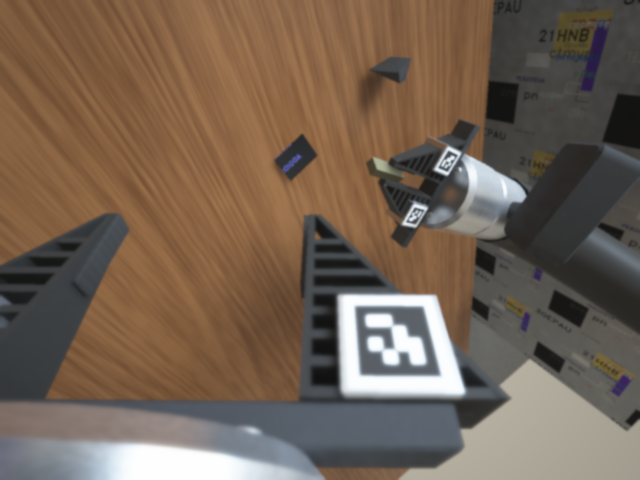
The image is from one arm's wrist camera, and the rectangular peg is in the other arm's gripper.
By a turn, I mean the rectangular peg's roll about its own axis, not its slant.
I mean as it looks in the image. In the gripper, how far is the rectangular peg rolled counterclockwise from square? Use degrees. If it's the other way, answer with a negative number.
-30
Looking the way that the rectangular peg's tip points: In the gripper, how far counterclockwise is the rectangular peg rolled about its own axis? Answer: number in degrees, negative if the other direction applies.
30
